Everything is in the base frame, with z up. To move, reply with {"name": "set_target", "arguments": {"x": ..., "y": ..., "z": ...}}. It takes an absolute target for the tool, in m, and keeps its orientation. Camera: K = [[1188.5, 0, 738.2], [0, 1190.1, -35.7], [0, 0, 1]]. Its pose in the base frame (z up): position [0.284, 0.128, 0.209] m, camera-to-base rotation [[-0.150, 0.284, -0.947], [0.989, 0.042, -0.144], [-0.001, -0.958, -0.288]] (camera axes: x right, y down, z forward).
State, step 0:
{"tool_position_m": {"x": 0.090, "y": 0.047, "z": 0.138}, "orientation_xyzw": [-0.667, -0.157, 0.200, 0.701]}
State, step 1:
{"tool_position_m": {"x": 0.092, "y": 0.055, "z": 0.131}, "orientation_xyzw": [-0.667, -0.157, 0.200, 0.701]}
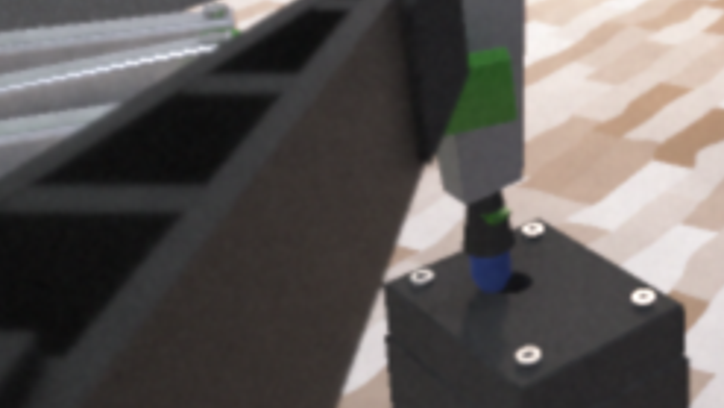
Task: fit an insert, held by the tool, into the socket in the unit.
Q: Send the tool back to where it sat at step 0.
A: {"name": "set_target", "arguments": {"x": 0.090, "y": 0.047, "z": 0.138}}
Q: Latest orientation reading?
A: [-0.667, -0.157, 0.200, 0.701]
